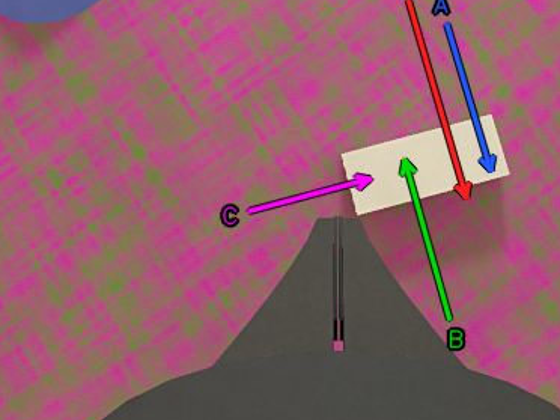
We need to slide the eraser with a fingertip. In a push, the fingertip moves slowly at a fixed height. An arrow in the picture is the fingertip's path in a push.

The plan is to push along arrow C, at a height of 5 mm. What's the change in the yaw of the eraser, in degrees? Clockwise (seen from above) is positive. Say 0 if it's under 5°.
0
